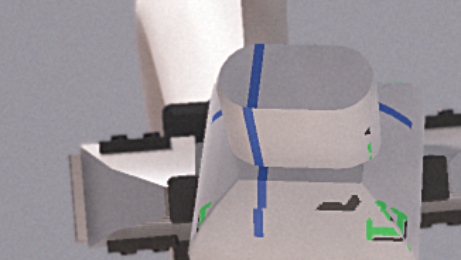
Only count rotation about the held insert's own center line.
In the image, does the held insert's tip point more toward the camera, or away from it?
toward
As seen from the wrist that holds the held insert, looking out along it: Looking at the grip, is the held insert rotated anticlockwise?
yes
